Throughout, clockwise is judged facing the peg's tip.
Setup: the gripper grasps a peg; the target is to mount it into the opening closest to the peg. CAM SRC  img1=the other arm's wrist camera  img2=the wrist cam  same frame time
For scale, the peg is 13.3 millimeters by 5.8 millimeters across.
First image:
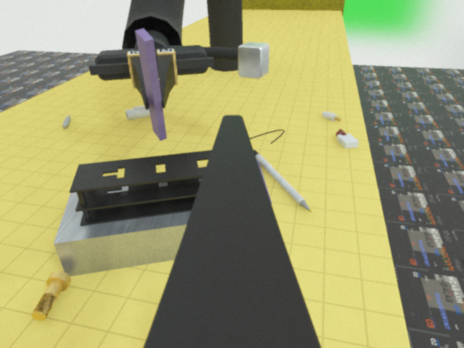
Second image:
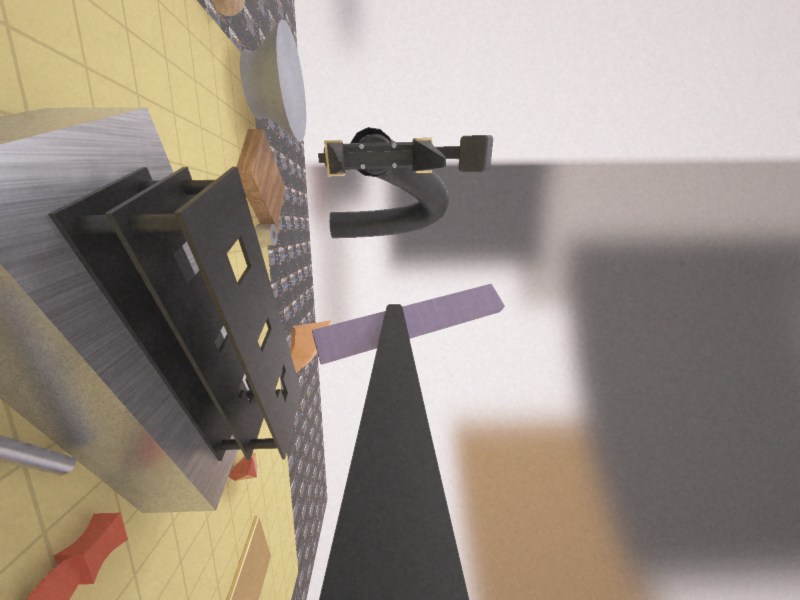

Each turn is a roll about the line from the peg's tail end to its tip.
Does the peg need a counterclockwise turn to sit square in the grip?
yes
